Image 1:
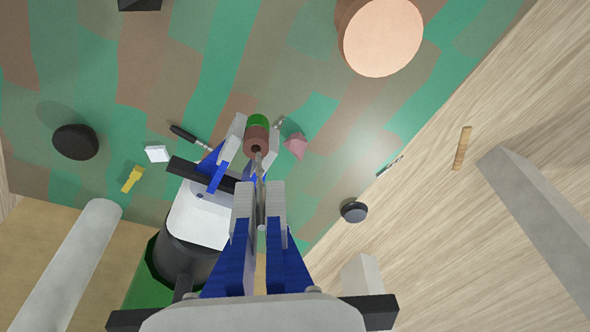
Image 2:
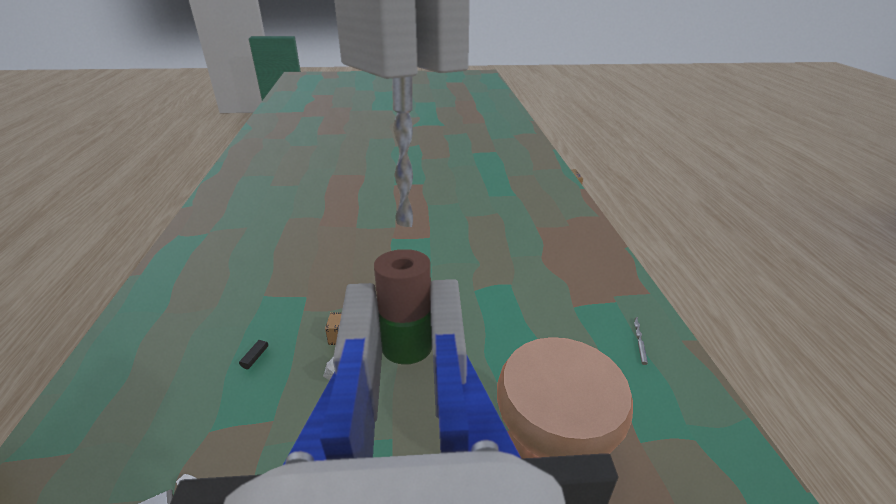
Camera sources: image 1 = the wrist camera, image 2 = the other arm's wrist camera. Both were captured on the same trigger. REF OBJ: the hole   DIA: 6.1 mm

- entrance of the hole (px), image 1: (255, 148)
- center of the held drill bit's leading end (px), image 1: (259, 154)
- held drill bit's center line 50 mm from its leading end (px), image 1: (261, 216)
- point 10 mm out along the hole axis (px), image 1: (255, 158)
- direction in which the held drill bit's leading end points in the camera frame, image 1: [-0.11, -0.58, 0.80]
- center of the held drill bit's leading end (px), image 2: (404, 224)
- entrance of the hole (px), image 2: (402, 263)
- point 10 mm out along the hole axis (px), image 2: (400, 232)
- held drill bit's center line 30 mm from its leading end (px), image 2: (402, 116)
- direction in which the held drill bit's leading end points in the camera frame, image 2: [-0.03, 0.88, 0.47]
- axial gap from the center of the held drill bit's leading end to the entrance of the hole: 10.3 mm
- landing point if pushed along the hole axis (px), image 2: (406, 256)
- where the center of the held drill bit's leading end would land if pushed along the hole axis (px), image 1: (260, 144)
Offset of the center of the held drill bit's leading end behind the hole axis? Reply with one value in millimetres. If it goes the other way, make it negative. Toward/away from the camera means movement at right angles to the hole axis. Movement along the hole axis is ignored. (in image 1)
-3.1
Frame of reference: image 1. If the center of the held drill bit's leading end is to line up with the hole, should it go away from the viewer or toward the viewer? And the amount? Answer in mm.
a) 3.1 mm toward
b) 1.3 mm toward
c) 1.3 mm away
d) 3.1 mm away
d
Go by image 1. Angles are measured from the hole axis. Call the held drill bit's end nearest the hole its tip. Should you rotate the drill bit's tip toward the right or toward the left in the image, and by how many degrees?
Toward the right, 2.6°
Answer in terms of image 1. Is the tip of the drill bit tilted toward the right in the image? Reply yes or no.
no
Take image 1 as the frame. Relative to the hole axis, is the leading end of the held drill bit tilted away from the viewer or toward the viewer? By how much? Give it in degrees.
away, 1.0°
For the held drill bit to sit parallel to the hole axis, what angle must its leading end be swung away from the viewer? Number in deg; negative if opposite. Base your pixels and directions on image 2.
1.7
